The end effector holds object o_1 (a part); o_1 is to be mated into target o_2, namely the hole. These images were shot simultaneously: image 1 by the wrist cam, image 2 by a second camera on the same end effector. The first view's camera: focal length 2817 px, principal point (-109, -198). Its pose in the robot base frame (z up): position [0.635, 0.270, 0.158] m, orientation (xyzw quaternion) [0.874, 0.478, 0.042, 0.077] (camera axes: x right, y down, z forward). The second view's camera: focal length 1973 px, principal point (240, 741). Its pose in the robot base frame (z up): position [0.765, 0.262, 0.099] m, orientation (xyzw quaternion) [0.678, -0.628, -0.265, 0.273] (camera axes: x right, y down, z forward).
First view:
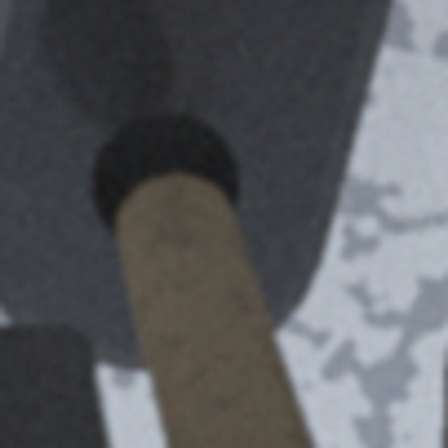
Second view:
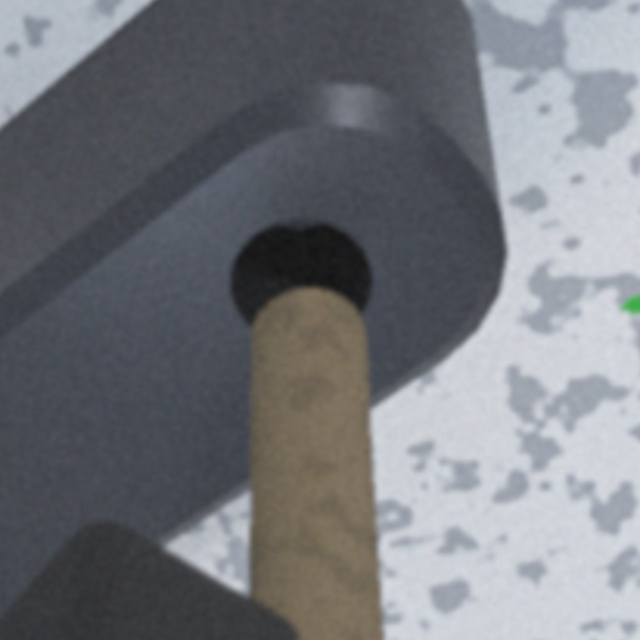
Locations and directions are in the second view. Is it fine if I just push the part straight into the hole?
Yes. It's lined up and straight, so slide it straight in.

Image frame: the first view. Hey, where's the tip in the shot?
(175, 232)

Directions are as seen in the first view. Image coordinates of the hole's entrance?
(165, 184)

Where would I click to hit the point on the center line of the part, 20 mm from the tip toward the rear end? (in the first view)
(211, 351)

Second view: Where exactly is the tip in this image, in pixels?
(308, 338)

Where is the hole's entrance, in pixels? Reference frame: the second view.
(300, 283)

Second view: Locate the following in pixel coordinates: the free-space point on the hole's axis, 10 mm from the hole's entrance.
(301, 366)

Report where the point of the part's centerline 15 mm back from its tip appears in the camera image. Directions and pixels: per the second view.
(312, 477)

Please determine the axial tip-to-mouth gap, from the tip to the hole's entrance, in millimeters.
7.6

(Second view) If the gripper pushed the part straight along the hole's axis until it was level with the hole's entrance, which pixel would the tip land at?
(307, 276)

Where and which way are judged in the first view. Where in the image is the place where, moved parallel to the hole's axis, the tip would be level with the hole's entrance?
(164, 194)
